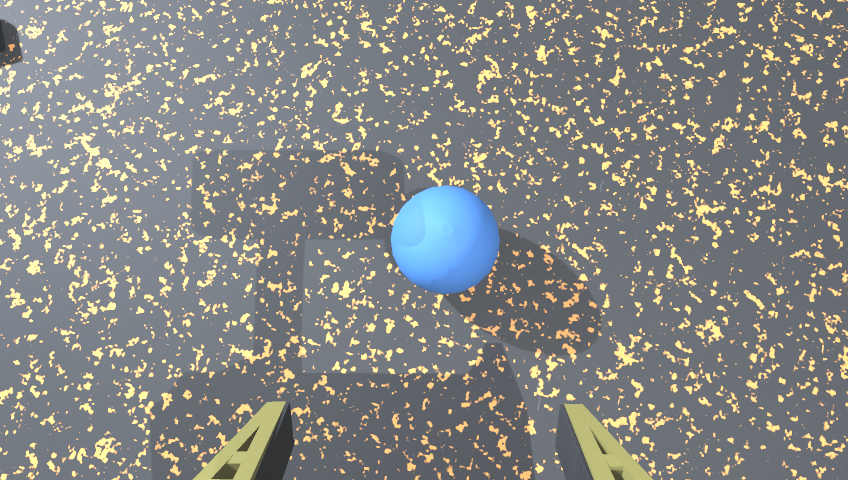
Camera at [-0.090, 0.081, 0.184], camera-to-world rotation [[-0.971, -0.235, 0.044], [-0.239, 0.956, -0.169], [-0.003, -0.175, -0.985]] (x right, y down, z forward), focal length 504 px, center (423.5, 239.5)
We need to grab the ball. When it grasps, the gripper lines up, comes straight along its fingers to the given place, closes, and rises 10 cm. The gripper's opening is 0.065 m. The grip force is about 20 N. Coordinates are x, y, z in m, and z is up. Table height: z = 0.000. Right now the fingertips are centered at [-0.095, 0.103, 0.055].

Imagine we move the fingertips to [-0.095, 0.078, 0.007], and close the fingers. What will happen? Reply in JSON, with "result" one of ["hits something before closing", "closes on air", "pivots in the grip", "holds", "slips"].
{"result": "closes on air"}
